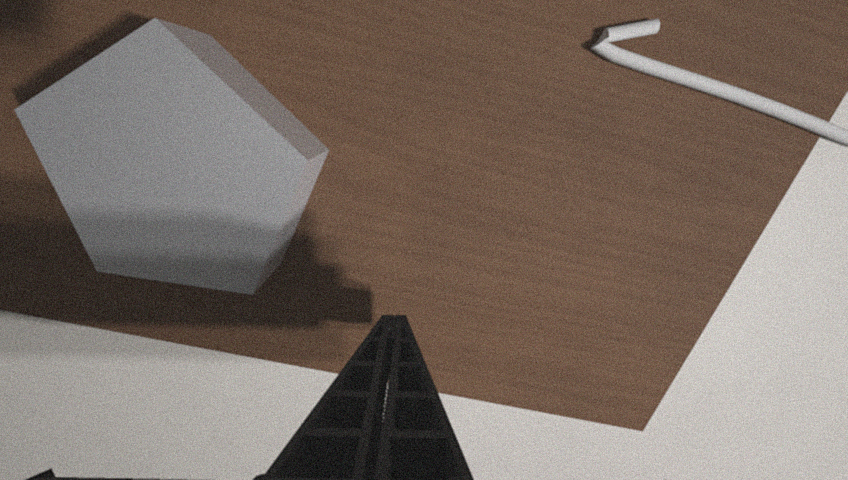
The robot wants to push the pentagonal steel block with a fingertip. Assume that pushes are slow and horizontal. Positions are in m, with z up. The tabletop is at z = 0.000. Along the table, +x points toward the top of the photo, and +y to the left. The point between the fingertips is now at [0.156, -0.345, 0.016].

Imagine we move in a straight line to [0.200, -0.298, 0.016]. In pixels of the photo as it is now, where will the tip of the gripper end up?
[252, 226]

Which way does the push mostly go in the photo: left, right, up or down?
left

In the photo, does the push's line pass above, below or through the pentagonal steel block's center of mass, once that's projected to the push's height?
Through it

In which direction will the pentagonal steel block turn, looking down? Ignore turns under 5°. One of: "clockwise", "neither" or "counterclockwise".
neither

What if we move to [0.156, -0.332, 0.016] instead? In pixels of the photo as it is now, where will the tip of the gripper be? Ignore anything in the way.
[359, 334]

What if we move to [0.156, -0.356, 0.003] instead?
[424, 316]
